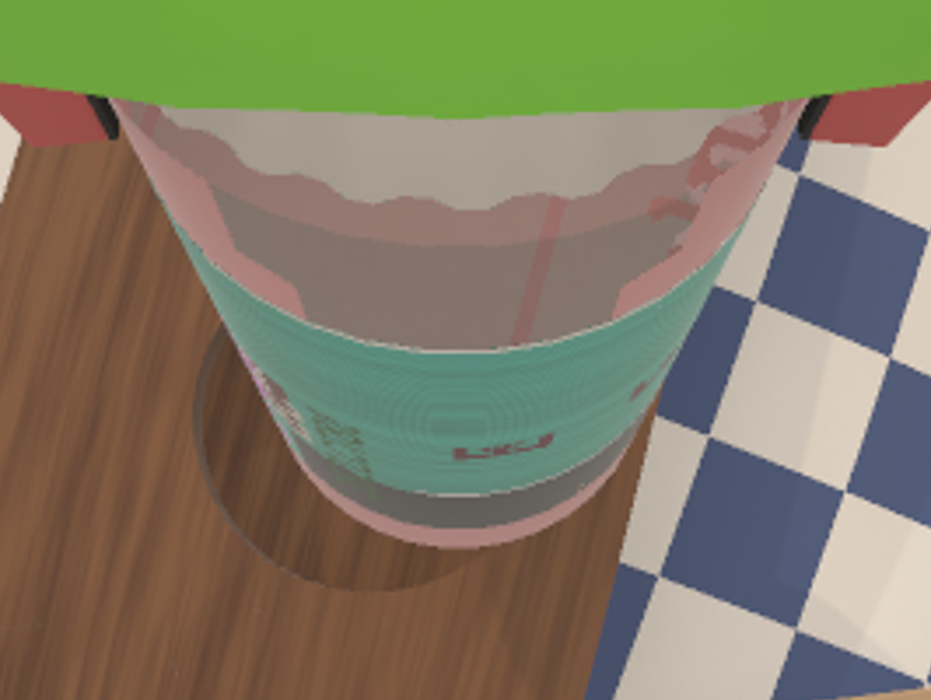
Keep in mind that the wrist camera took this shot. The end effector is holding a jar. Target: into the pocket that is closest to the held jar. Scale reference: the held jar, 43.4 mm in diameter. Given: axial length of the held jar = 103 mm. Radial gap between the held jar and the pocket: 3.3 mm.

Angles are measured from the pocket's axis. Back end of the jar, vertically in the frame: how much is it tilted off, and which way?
7.4°, up

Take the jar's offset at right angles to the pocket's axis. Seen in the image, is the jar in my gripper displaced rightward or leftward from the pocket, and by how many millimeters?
Rightward, 12.1 mm

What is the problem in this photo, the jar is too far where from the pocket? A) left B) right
B

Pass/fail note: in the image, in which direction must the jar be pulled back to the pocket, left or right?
Left

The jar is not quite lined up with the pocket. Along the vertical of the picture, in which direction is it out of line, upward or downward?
Upward
